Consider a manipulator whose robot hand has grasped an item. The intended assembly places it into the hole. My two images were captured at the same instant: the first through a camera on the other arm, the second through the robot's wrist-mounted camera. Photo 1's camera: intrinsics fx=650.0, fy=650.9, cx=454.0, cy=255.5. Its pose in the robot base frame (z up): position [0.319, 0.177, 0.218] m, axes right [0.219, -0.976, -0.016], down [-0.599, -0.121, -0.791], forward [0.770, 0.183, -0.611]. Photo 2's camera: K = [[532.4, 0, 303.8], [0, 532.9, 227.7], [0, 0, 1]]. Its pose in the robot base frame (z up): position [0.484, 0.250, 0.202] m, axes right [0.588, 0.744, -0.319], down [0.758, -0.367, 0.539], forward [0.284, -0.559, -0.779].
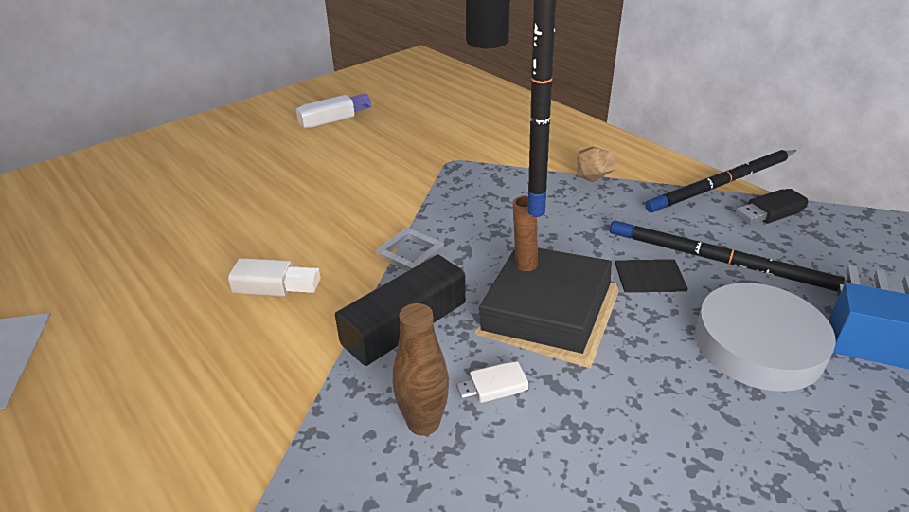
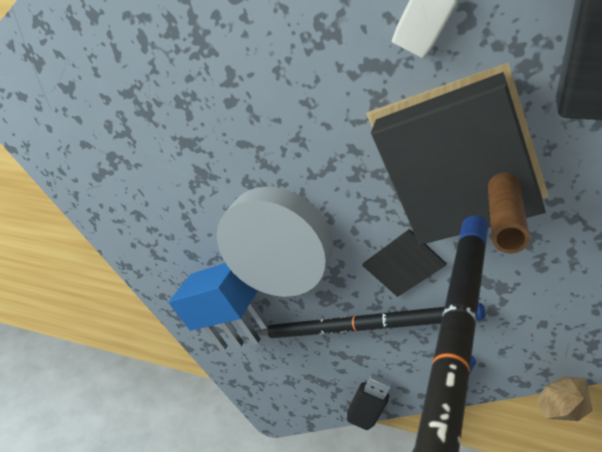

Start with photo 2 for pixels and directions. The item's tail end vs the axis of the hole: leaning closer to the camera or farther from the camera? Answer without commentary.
closer

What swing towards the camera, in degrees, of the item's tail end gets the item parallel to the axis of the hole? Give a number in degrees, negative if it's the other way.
-3

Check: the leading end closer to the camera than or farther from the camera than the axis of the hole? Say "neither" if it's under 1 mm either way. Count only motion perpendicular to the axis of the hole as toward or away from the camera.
closer

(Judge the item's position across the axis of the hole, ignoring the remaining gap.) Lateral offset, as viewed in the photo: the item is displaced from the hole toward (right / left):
Left

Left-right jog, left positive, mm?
-10.1 mm

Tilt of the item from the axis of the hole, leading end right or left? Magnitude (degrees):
5° right

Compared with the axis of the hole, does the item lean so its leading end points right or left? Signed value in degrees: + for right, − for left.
5

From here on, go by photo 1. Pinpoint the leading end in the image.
(536, 213)

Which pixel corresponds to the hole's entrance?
(524, 202)

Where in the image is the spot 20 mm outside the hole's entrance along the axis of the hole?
(523, 163)

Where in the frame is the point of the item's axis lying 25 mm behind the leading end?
(538, 166)

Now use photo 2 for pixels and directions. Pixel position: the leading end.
(475, 225)

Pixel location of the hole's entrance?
(510, 238)

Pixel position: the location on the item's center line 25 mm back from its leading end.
(467, 268)

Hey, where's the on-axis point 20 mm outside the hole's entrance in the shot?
(515, 276)

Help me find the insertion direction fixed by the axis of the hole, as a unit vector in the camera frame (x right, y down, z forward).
[0.25, -0.52, 0.82]

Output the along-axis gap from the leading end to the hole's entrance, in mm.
0.5

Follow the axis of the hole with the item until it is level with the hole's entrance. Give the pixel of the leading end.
(475, 224)

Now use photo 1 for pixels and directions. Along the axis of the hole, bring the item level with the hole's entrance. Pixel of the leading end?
(536, 214)

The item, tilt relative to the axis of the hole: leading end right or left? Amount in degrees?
3° left

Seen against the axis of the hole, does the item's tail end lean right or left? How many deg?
3° right
